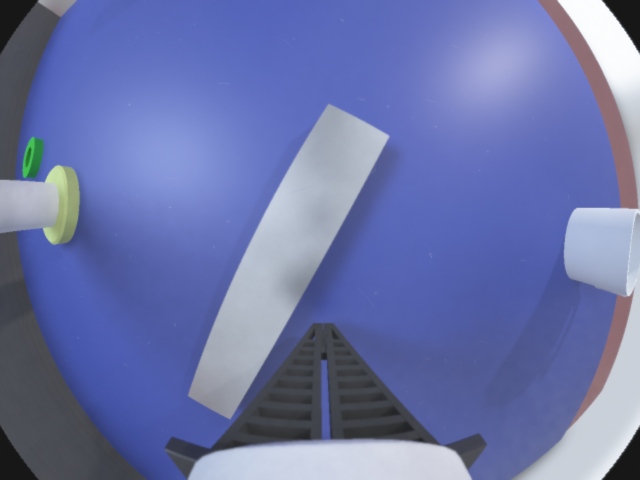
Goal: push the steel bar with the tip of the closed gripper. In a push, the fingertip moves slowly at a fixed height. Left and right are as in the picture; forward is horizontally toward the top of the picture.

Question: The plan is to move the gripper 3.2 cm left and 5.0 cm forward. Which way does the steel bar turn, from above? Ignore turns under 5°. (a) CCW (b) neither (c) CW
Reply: a
